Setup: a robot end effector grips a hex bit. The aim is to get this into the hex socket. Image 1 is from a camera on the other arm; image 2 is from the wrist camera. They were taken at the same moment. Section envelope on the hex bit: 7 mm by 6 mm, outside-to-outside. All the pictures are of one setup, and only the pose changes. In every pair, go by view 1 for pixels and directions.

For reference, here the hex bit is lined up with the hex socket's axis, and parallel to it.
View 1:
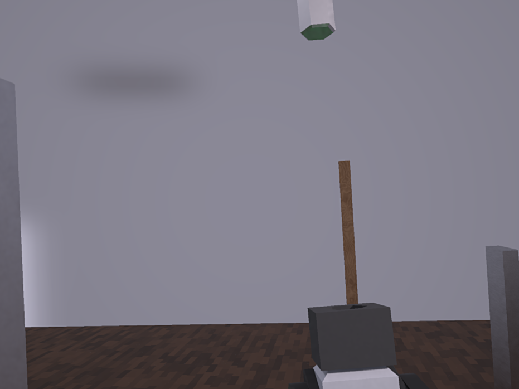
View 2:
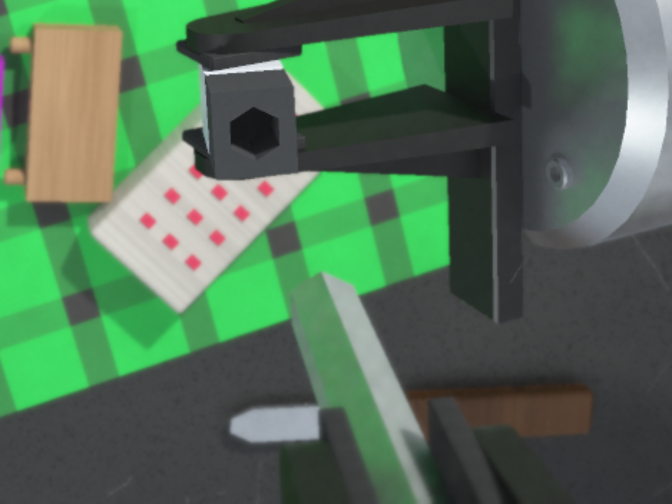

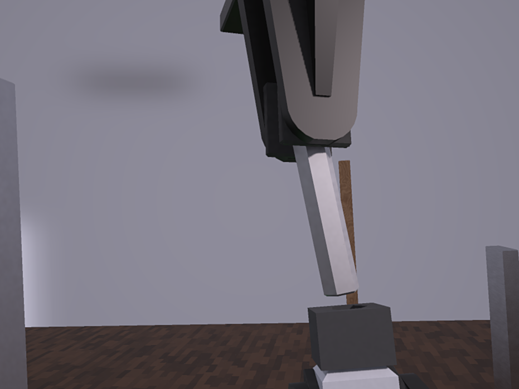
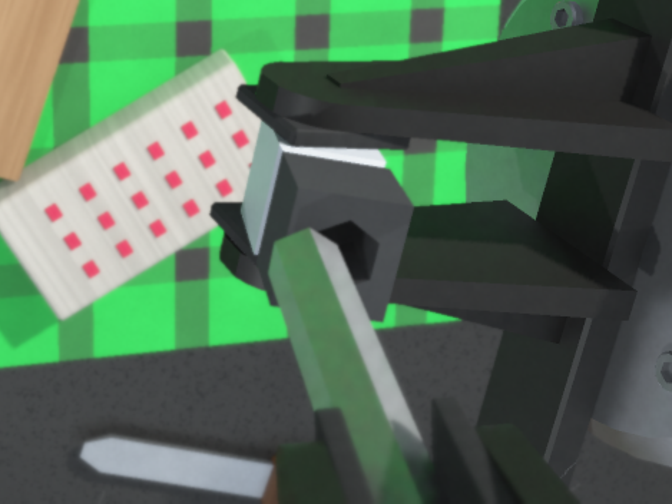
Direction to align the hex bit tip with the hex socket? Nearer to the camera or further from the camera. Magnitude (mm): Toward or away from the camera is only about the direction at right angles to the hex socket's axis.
4.5 mm nearer

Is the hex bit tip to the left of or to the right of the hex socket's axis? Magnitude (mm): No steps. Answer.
0.5 mm left

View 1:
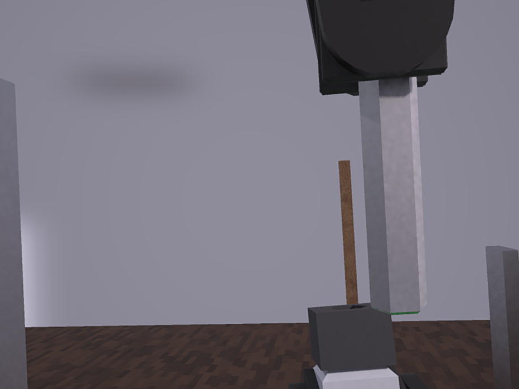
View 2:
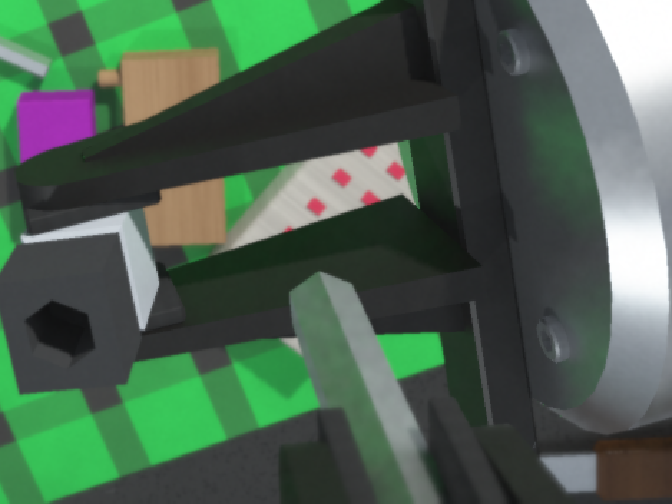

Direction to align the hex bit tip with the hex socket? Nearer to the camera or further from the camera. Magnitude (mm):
26.0 mm further

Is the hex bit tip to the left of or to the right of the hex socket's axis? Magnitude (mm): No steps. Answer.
7.6 mm right

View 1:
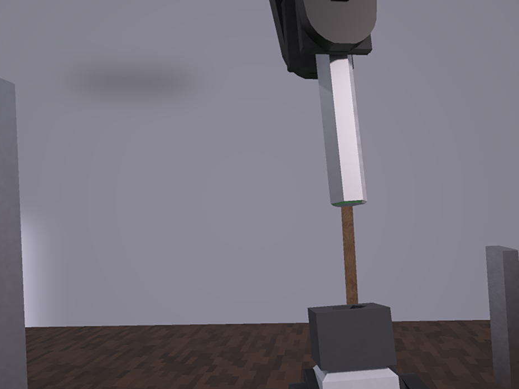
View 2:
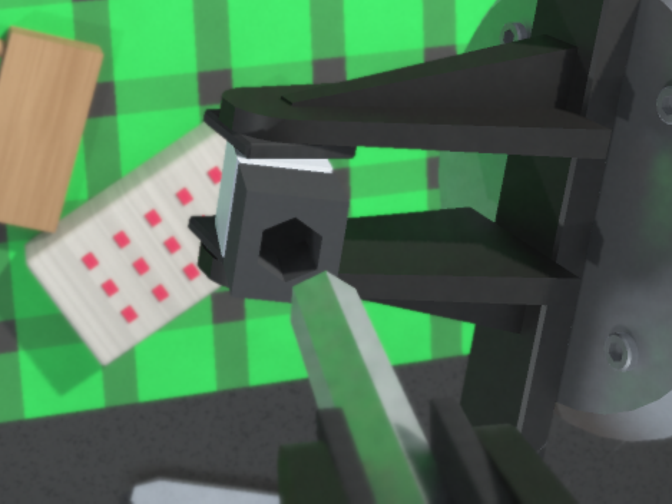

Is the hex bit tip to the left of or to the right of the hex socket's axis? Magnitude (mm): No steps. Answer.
2.4 mm right
